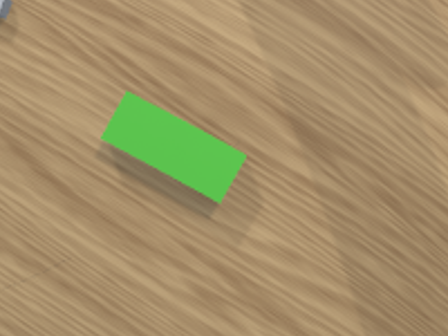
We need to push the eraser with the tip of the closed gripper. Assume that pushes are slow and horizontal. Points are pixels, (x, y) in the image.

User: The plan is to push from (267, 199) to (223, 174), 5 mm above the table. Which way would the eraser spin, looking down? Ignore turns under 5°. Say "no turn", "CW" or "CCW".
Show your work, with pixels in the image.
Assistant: In the image, it goes mostly left.
The center of mass is at (174, 147).
The push's line passes through the center of mass.
Pushing left, through the center of mass, slides it with almost no turn.
Answer: no turn
